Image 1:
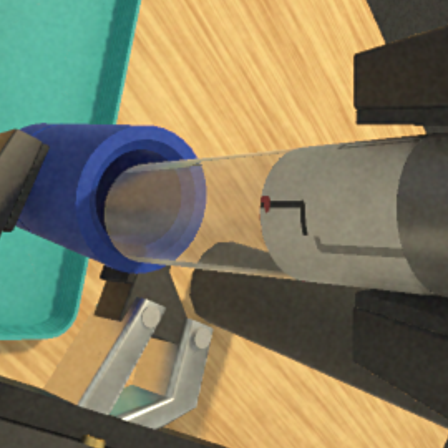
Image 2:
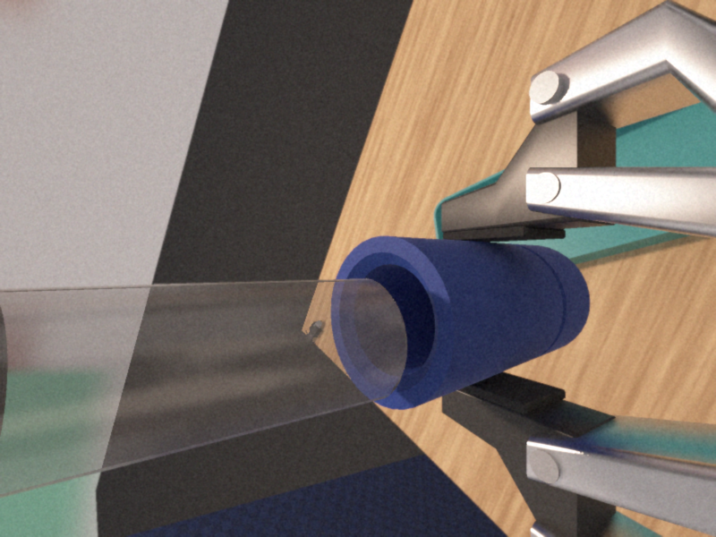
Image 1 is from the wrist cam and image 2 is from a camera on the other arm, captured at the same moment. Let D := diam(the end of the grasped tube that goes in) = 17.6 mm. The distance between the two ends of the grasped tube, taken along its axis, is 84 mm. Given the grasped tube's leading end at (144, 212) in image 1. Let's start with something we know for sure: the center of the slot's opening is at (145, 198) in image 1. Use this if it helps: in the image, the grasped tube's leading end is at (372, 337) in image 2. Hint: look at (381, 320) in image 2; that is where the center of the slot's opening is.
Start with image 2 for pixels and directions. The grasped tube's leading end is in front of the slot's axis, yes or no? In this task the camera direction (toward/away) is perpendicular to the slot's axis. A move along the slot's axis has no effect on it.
Yes

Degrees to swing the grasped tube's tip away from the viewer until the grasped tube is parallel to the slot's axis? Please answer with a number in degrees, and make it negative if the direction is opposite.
7.0
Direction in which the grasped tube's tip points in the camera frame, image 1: [-0.60, 0.11, 0.80]
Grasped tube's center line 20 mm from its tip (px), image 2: (236, 355)
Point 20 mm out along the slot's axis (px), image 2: (270, 337)
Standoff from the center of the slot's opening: 4.9 mm
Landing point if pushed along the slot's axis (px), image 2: (394, 332)
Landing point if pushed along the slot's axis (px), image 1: (132, 209)

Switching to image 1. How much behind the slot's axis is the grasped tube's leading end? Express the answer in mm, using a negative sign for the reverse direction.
-2.1

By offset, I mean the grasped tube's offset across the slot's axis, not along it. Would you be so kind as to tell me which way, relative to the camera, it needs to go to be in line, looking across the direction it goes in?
Away from the camera
